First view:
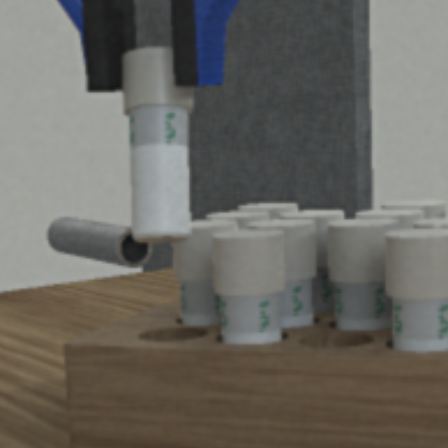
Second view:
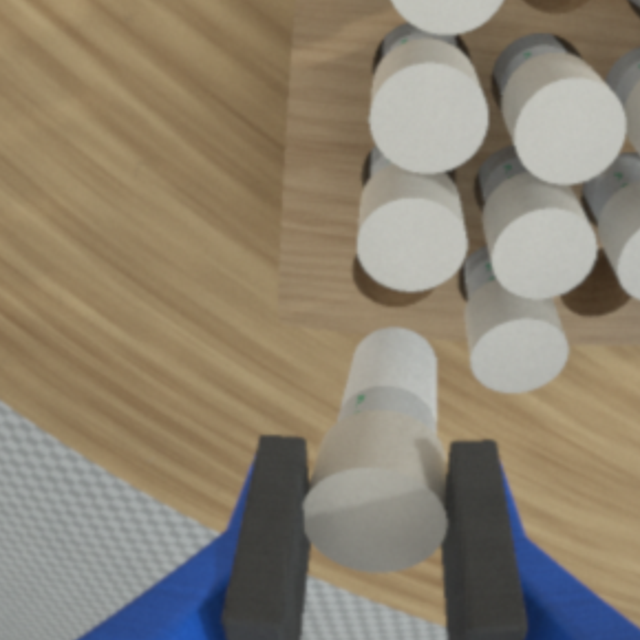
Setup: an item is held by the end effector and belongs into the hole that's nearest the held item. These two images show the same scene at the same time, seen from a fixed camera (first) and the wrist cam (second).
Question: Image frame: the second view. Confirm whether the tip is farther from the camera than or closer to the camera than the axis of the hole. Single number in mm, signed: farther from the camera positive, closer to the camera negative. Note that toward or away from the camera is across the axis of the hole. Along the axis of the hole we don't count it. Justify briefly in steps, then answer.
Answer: The second view: tip at (394, 362), hole at (396, 271)
The first view: tip at (161, 239), hole at (173, 334)
Let g be the gap along the axis, d the offset away from the second view's camera, and s the offset to the right in the second view
s ≈ -0.4 mm
In the second view it looks 17.5 mm out along the axis: 0.55 g + 0.84 d = 17.5
In the first view it looks 25.4 mm out along the axis: 0.98 g - 0.17 d - 0.06 s = 25.4
Solving: g = 26.5 mm, d = 3.5 mm
So: 3.5
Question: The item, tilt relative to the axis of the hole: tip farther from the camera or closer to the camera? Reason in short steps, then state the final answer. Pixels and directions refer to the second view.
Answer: Tip at (394, 362)
30 mm back along its center line: (383, 447)
If it were straight, that would be at (395, 480)
The difference has a component of 29.2 px closer to the camera
At about 4.1 px/mm, that's 29.2 / 4.1 = 7.1 mm
Its rear end leans asin(7.1 / 30) = 14° that way, so its tip points farther from the camera
So: farther
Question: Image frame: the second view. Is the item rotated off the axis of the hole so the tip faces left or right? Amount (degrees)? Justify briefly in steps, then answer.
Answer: Tip at (394, 362)
30 mm back along its center line: (383, 447)
If it were straight, that would be at (395, 480)
The difference has a component of 11.3 px left
At about 6.55 px/mm, that's 11.3 / 6.55 = 1.7 mm
Its rear end leans asin(1.7 / 30) = 3° that way, so its tip points right
So: 3° right
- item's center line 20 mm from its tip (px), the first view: (159, 164)
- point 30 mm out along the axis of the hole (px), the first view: (167, 224)
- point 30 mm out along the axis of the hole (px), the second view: (397, 359)
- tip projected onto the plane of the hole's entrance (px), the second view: (394, 285)
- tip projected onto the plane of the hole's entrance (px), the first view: (166, 337)
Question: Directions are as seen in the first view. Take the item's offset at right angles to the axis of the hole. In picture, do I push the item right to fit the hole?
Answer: Yes
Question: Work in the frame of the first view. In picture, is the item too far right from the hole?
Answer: No
